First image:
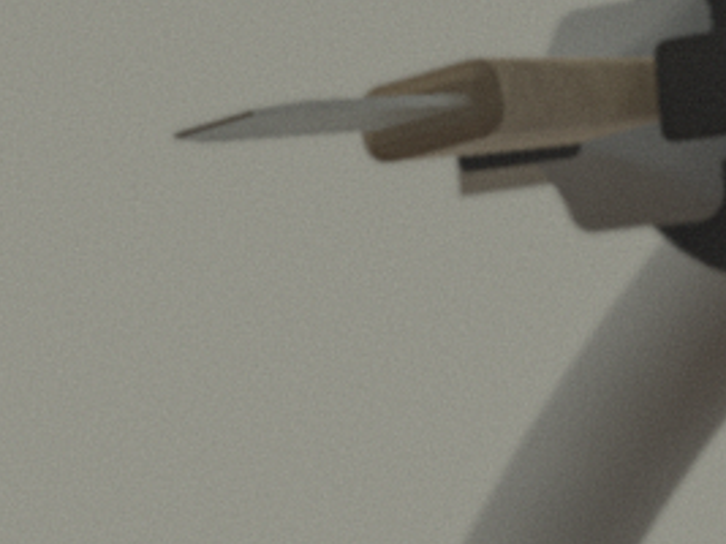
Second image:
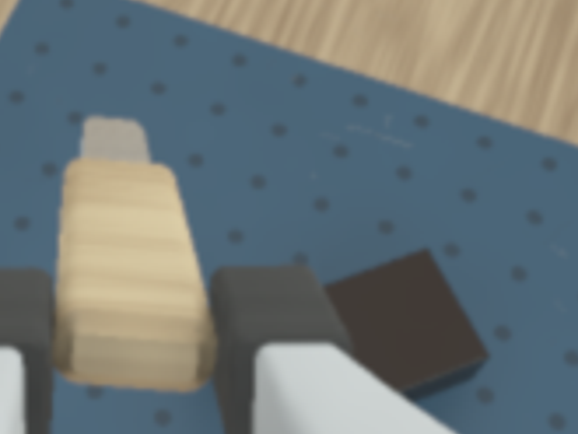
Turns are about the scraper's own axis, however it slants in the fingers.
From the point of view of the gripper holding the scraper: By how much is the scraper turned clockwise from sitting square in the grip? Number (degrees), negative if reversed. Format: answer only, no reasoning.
6

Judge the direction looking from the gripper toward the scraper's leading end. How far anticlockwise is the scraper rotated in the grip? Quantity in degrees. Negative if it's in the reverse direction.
-6
